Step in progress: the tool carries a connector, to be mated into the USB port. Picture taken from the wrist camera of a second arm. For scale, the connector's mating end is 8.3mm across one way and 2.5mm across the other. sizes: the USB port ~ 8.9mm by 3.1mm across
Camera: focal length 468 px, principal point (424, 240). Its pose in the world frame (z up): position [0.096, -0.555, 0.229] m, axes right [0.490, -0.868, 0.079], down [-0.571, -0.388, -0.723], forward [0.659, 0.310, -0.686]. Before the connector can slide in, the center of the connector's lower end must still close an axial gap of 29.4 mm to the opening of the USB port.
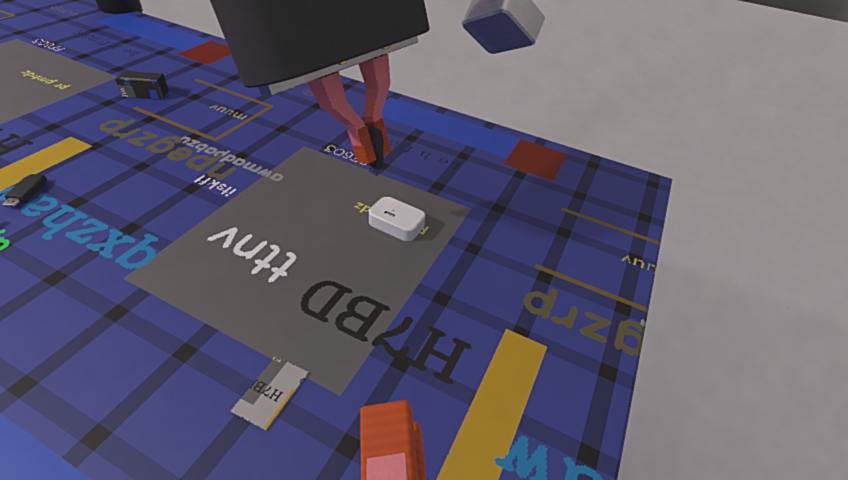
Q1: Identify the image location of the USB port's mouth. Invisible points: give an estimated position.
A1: (389, 213)

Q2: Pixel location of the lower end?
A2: (373, 173)

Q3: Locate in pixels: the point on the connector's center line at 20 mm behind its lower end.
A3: (373, 147)

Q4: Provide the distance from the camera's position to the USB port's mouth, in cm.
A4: 33.5 cm

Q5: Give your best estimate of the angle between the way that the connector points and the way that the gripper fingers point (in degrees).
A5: 22.8°

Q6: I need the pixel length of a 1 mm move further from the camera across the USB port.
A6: 0.9

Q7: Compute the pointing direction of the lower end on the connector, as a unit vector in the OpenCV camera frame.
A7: [-0.08, 0.72, 0.69]

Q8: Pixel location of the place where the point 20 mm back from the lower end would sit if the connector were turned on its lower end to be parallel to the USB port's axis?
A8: (373, 147)

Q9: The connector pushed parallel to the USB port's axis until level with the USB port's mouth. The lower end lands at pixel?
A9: (373, 206)

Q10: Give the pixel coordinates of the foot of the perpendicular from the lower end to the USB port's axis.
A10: (390, 180)

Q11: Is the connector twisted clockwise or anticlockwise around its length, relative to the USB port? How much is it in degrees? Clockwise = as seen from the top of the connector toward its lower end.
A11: Hard to tell from this view: somewhere between 28.0° clockwise and 3.0° anticlockwise. I'd look again from closer, or from another side.

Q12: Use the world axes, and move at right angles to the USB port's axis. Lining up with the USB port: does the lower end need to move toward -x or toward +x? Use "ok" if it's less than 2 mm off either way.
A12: ok

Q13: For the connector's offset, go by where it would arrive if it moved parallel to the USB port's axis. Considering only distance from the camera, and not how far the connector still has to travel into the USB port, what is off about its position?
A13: It is too far from the camera

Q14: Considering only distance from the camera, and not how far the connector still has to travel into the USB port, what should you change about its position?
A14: Move it closer to the camera

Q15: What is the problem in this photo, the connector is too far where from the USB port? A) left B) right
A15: A

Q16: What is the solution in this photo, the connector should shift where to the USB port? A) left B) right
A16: B

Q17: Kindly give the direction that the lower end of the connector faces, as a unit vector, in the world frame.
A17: [0.00, 0.00, -1.00]

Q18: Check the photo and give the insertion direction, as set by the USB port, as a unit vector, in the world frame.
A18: [0.00, 0.00, -1.00]

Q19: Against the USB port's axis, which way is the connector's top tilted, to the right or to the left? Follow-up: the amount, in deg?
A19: 0.0°

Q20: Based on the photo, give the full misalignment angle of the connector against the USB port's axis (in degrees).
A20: 0.0°
